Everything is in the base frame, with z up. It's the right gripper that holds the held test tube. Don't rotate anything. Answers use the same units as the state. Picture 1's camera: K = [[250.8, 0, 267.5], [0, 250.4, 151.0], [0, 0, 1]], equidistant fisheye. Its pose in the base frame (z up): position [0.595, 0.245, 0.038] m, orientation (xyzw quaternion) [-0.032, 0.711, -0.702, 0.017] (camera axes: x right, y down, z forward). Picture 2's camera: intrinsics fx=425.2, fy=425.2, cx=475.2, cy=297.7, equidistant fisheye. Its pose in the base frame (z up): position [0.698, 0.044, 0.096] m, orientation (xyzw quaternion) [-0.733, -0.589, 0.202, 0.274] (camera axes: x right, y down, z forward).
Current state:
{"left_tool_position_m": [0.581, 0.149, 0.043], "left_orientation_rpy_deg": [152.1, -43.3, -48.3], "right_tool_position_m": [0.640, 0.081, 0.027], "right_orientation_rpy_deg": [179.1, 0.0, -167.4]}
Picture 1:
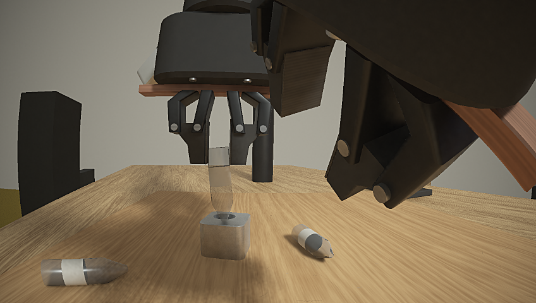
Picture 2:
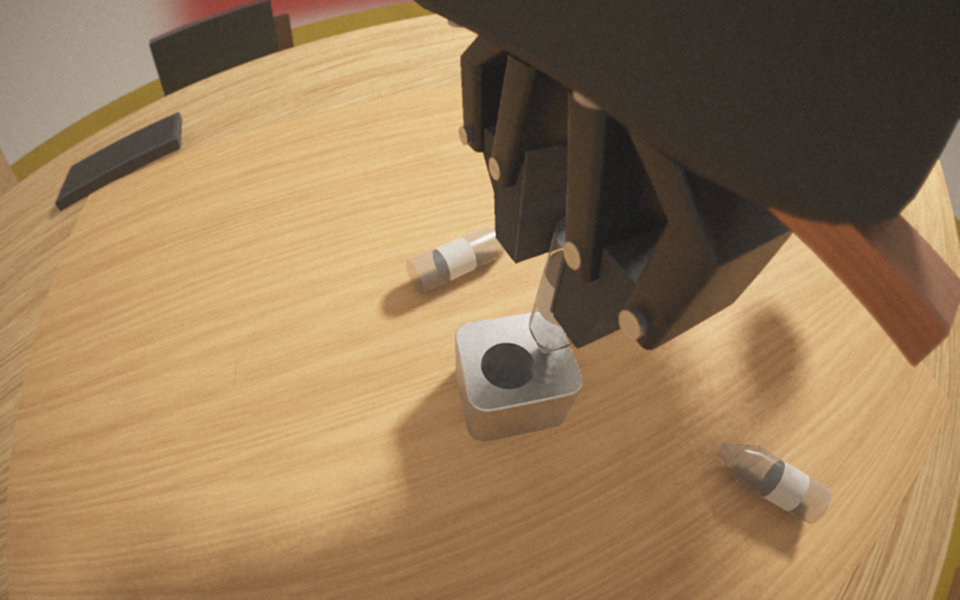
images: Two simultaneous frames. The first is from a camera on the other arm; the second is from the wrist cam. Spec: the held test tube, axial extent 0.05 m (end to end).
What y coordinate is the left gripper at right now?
0.149 m
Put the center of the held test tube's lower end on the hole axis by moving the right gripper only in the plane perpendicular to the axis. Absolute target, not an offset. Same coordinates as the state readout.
[0.643, 0.068, 0.027]
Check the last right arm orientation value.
[179.1, 0.0, -167.4]
